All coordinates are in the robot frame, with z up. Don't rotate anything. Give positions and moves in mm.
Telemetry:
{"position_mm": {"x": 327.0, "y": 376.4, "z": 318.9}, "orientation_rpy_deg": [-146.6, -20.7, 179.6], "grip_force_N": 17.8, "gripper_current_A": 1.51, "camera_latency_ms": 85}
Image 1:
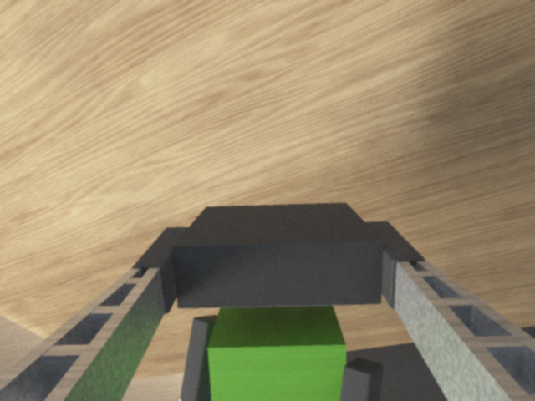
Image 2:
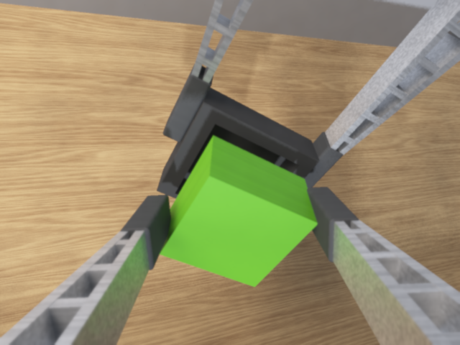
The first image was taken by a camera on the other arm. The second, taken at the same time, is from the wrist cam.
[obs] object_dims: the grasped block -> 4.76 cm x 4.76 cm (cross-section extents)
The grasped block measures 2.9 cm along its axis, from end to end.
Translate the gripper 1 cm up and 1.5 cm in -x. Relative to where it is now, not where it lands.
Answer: {"x": -15.0, "y": 0.0, "z": 10.0}
